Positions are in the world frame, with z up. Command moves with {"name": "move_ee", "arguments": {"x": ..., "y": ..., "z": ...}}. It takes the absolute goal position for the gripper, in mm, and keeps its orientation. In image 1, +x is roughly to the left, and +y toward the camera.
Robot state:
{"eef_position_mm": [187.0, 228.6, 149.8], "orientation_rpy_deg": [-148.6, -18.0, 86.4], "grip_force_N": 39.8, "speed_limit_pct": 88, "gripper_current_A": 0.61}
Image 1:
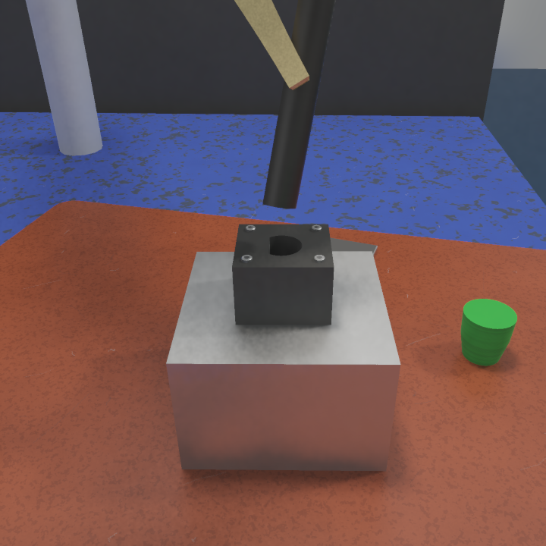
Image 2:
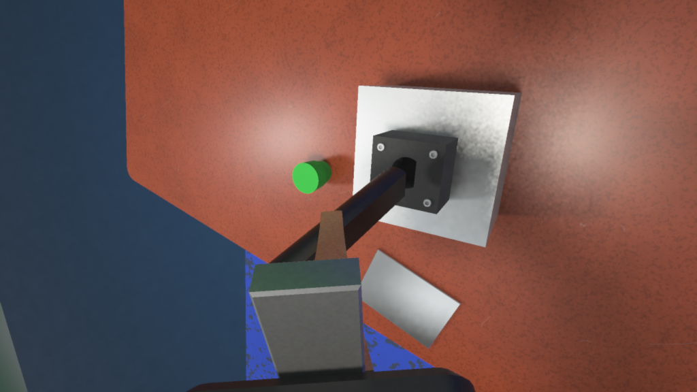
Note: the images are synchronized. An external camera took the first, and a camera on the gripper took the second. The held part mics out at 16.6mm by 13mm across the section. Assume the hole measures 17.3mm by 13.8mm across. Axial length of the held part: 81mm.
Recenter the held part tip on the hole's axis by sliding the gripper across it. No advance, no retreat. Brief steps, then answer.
Now at [187.0, 228.6, 149.8]
Move by [-2.1, 0.0, 0.0]
x: 187.0 - 2.1 = 184.9
y: 228.6 + 0.0 = 228.6
z: 149.8 + 0.0 = 149.8
Answer: {"name": "move_ee", "arguments": {"x": 184.9, "y": 228.6, "z": 149.8}}
